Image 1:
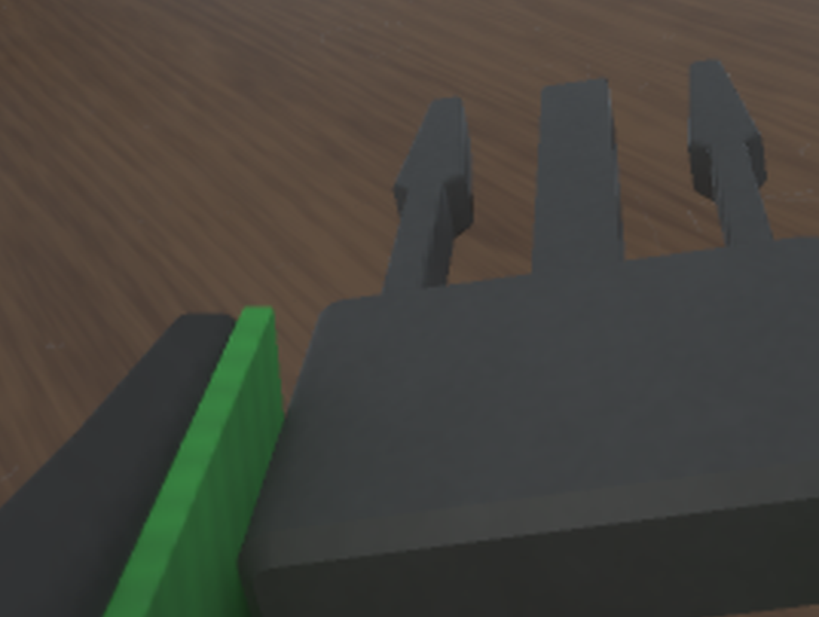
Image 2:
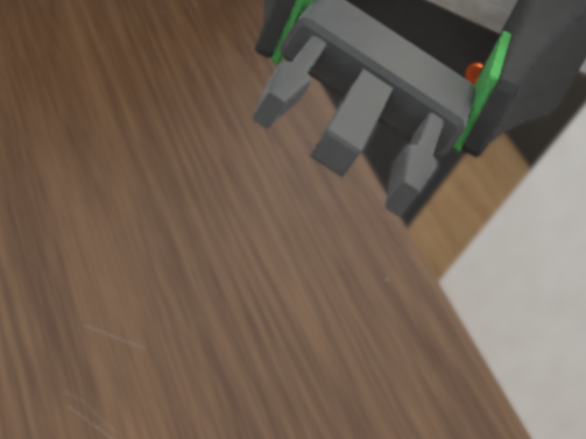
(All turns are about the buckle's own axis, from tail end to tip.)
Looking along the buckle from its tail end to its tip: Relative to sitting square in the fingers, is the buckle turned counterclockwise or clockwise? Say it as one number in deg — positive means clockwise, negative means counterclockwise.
-9
